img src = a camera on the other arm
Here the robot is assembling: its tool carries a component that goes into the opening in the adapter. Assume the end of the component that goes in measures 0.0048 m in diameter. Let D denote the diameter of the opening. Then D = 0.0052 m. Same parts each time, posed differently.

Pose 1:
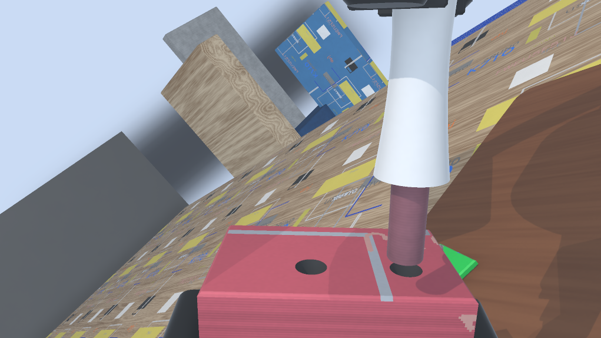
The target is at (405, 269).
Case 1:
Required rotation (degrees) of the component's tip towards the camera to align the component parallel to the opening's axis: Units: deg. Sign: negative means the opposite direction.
0

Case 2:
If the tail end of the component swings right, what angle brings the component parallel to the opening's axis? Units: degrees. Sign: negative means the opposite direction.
1

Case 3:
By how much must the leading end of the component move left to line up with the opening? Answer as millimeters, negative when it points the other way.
-0.3
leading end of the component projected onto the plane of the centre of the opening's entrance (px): (400, 305)

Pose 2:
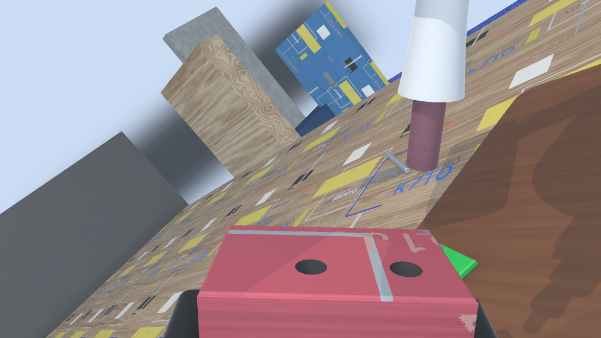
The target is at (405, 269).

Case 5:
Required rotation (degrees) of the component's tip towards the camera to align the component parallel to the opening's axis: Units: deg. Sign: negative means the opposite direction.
8

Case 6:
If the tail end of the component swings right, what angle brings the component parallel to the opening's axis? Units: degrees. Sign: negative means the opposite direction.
-2

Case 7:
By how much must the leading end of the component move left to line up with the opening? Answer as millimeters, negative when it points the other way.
0.9
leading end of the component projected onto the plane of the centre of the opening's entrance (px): (412, 262)

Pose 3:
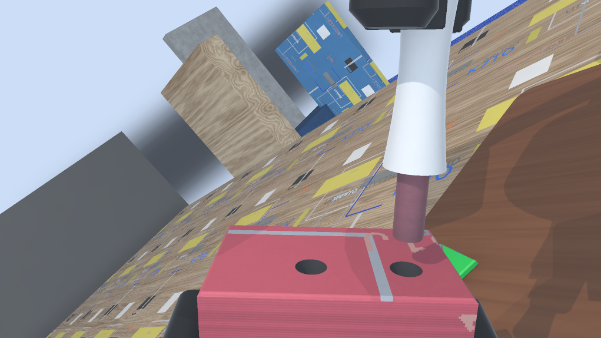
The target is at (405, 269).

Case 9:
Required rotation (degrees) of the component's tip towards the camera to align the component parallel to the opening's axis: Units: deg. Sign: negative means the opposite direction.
0

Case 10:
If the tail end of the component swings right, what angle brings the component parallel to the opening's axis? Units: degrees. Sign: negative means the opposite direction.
0

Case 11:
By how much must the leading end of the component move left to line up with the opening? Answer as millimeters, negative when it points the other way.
-0.2
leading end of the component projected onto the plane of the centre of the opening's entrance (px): (404, 268)

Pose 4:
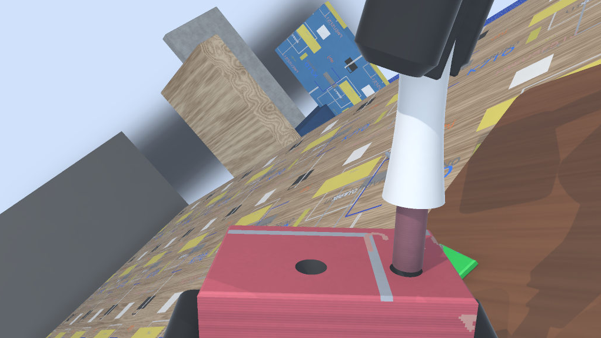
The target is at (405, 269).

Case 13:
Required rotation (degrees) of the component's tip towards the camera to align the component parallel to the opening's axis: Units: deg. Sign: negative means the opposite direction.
0

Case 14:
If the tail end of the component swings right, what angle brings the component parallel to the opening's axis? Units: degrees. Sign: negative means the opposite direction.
0

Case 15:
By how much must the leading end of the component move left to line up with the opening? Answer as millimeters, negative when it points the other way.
0.1
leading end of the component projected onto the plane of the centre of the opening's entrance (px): (406, 269)

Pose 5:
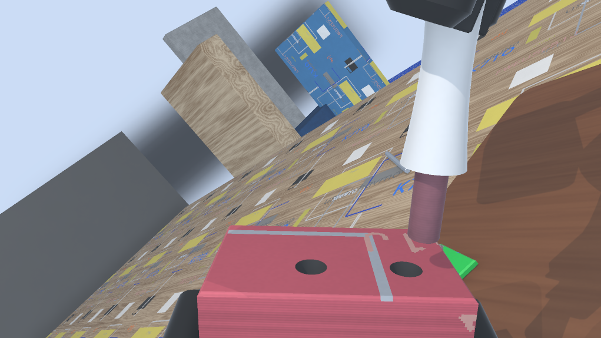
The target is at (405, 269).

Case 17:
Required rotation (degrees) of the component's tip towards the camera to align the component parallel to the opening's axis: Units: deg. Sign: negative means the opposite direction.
1

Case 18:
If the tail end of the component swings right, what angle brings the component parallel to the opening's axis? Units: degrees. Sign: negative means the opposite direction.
-2

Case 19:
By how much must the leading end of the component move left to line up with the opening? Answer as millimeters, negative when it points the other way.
2.1
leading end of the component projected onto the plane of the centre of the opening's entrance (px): (419, 274)

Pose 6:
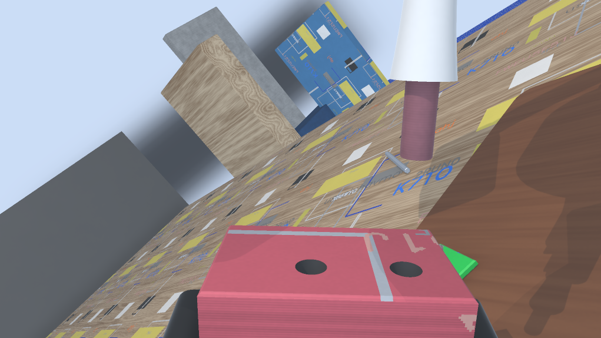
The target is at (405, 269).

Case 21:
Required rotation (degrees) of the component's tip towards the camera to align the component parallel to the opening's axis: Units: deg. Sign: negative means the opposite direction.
0

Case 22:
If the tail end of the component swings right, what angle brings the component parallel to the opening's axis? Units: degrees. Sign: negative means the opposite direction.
0

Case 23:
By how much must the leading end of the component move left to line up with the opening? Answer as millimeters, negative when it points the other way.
0.0
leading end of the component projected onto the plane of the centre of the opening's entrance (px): (405, 269)

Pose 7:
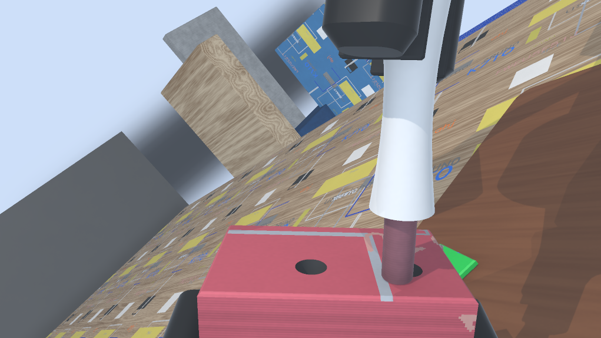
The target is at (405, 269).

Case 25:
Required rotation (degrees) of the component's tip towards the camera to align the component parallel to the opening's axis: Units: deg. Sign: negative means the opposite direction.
2

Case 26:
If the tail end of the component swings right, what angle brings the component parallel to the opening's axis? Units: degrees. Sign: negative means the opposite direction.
1

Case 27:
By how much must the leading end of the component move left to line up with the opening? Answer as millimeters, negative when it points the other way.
-1.3
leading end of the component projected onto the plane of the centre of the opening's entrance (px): (396, 278)

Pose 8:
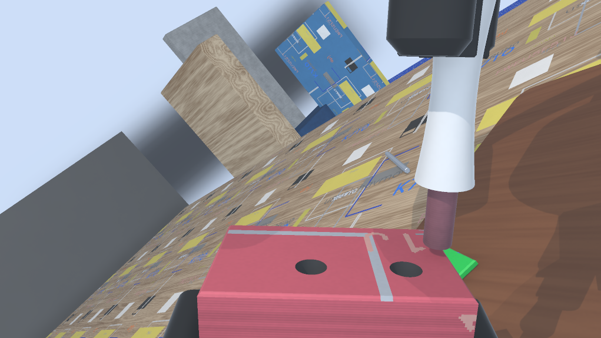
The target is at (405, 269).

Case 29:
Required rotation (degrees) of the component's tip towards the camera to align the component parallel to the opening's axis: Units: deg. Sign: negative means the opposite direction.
4

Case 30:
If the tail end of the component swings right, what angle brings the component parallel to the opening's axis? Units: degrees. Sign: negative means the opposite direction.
0

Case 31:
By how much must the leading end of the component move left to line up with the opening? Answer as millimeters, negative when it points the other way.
4.6
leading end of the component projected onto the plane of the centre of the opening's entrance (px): (435, 254)
